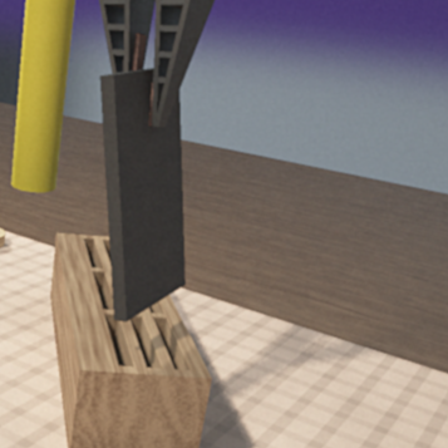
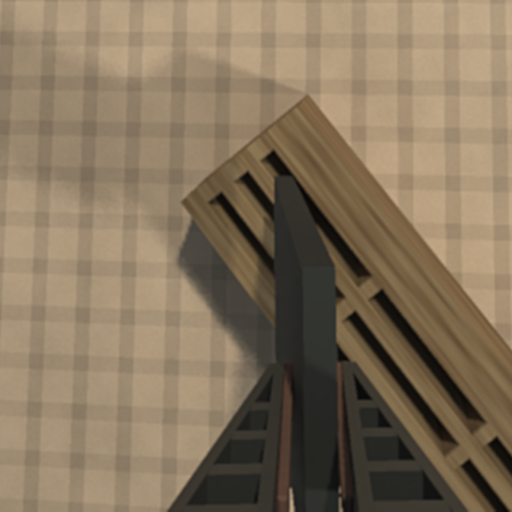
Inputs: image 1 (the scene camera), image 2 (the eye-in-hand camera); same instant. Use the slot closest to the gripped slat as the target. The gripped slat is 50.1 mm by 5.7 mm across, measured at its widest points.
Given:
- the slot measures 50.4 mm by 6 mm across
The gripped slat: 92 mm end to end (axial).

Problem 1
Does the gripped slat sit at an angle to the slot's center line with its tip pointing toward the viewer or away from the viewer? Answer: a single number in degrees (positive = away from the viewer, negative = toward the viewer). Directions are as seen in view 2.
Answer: 6
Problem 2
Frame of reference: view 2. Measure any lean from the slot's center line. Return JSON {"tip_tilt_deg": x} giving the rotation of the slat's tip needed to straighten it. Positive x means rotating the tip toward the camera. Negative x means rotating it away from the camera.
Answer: {"tip_tilt_deg": 6}
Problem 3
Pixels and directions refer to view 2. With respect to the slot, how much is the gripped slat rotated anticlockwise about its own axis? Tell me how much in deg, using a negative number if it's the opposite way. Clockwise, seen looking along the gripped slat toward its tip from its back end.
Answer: -38
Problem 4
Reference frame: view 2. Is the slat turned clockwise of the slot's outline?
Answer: Yes.
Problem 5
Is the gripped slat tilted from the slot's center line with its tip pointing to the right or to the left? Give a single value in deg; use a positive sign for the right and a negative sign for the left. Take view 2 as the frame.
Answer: -9
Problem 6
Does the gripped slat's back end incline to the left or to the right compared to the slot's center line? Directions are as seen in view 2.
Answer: Right
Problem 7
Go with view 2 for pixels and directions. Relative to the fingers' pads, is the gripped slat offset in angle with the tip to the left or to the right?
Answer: Left
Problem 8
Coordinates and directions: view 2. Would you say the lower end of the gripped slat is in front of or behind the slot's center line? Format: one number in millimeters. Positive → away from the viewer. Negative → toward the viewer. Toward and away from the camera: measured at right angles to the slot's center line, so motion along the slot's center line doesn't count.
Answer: 1.6
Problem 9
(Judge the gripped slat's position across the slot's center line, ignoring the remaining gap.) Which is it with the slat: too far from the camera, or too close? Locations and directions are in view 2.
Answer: Too far from the camera, 1.6 mm.
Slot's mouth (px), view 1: [144, 339]
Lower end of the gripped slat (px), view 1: [151, 301]
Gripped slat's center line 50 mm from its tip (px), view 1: [146, 180]
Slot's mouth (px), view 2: [288, 239]
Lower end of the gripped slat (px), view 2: [283, 262]
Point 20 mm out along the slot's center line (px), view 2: [281, 260]
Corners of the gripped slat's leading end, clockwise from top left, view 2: [273, 176], [292, 175], [294, 352], [275, 353]
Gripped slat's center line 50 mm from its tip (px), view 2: [298, 329]
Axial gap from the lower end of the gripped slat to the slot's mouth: 16.4 mm
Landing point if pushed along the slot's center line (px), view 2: [289, 245]
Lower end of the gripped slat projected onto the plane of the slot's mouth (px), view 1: [146, 338]
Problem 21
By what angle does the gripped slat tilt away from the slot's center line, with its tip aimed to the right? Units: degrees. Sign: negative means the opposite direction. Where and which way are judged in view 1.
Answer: 10
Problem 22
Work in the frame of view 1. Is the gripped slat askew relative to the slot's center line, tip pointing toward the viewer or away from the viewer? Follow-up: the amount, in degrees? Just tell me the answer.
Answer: Toward, 2°
